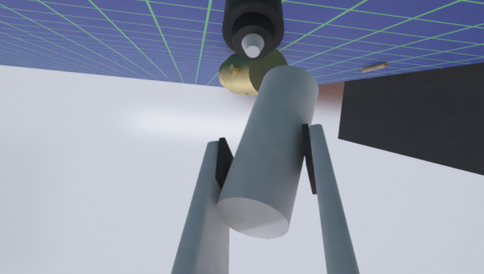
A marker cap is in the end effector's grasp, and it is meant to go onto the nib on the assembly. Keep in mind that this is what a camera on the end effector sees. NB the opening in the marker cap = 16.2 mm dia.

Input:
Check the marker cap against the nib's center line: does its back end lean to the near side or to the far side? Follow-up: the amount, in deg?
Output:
far side, 1.5 degrees

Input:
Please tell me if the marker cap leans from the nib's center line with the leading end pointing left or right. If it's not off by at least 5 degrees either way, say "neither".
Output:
right

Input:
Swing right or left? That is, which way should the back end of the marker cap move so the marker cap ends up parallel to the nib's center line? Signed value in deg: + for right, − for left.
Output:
14.2

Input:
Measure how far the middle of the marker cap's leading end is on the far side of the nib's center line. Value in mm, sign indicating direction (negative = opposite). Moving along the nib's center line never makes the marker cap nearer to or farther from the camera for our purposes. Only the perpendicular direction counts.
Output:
7.0

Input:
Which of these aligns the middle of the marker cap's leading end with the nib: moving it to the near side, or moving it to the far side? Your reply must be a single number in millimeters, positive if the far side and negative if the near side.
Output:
-7.0
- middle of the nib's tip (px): (252, 51)
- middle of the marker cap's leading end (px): (290, 87)
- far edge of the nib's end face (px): (253, 57)
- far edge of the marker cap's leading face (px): (290, 108)
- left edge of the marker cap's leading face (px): (262, 84)
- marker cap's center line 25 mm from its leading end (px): (273, 143)
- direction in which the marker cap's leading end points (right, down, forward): [0.27, -0.74, 0.62]
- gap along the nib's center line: 11.7 mm
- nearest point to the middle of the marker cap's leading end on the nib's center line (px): (252, 72)
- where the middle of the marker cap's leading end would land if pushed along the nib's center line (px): (288, 66)
